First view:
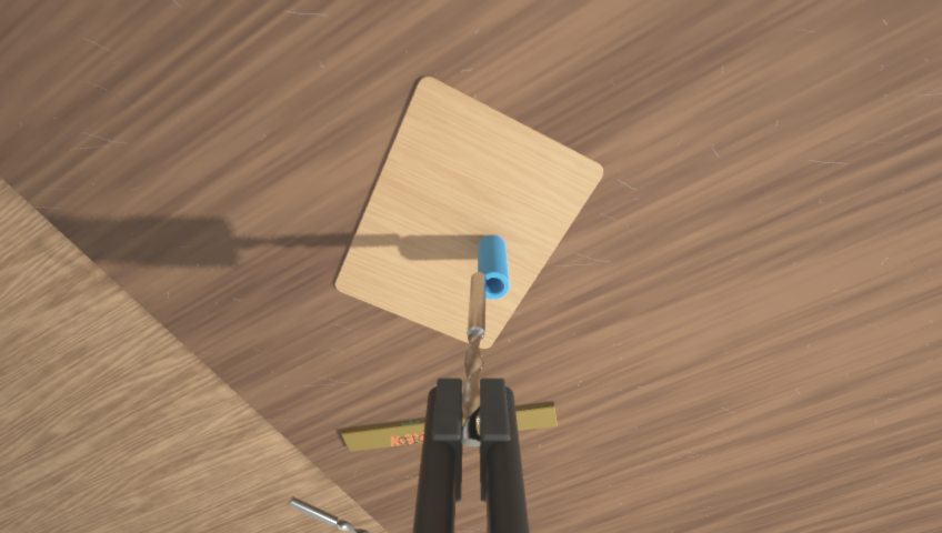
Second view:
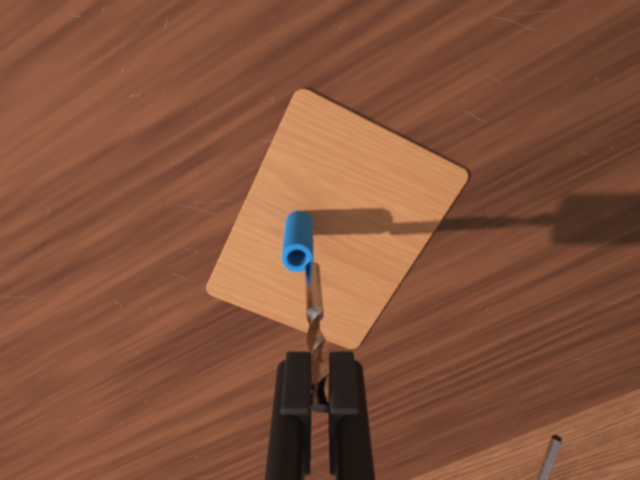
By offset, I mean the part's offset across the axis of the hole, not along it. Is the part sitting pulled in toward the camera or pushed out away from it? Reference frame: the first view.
Pulled in toward the camera, 5 mm.

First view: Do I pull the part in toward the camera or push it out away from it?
Push it out away from the camera, 5 mm.

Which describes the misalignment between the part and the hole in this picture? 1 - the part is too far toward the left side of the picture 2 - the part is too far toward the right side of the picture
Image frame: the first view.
1

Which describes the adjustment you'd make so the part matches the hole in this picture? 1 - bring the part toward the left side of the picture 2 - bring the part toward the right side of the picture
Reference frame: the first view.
2

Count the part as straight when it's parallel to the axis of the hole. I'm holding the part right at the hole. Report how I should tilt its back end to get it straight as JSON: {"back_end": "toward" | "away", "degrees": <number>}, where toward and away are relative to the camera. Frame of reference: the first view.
{"back_end": "toward", "degrees": 2}

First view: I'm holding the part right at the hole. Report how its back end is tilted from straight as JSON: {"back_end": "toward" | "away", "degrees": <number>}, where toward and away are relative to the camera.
{"back_end": "away", "degrees": 2}

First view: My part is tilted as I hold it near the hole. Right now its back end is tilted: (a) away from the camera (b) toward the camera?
a
